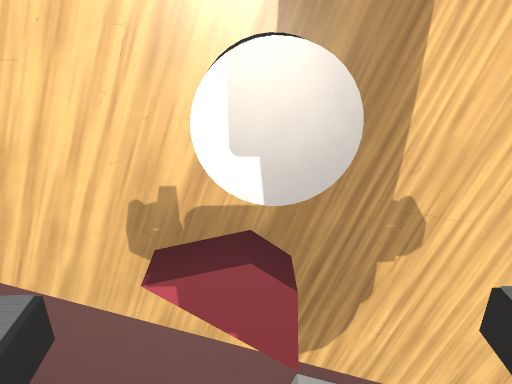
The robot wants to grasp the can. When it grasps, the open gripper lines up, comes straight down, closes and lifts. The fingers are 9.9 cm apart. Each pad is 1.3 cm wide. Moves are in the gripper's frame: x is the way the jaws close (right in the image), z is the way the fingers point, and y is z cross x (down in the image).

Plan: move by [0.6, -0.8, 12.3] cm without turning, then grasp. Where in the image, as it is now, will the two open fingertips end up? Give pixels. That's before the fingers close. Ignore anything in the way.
[170, 132] and [365, 130]

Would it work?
Yes

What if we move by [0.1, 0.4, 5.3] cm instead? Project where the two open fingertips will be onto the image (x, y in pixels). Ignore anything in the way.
[125, 221] and [403, 217]

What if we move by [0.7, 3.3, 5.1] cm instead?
[148, 289] and [408, 285]
